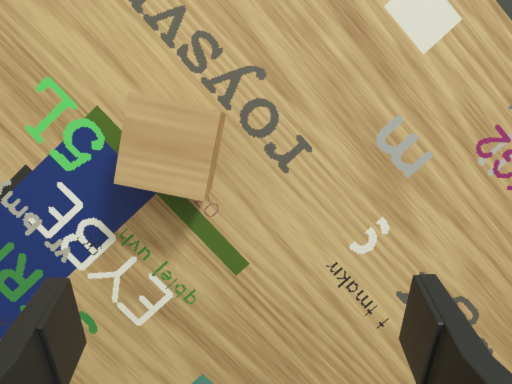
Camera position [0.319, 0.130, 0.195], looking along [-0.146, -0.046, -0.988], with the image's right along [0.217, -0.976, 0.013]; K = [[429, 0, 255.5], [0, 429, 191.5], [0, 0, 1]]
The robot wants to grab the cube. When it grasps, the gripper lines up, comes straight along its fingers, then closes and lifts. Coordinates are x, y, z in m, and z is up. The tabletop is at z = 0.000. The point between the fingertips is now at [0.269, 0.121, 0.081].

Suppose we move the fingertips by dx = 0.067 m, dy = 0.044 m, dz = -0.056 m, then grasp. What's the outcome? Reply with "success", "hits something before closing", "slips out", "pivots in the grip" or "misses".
slips out

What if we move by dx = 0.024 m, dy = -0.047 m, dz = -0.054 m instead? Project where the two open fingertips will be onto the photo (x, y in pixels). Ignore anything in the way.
[259, 221] and [486, 220]

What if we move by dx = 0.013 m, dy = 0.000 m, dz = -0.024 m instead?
[114, 242] and [389, 240]

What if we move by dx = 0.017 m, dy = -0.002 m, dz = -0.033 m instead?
[130, 228] and [390, 226]

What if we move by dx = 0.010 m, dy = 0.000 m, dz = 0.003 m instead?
[81, 280] and [418, 277]

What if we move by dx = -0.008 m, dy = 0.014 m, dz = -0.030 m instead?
[69, 286] and [331, 284]
